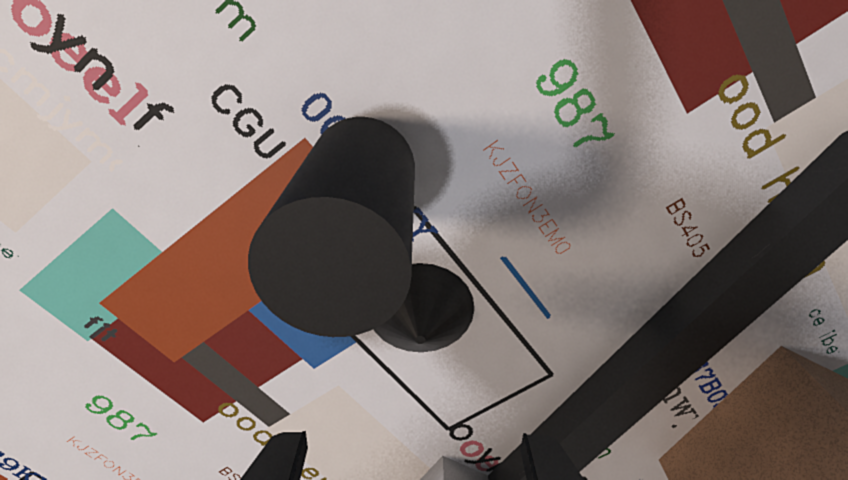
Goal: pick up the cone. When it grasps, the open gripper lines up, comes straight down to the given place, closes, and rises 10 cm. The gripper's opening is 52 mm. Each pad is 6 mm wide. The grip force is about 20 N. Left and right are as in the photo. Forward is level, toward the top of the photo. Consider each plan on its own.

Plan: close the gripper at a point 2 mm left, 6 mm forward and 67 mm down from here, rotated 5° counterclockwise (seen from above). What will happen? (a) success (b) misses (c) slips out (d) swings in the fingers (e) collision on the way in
b

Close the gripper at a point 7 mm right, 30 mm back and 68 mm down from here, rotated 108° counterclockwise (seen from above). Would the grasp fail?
Yes.
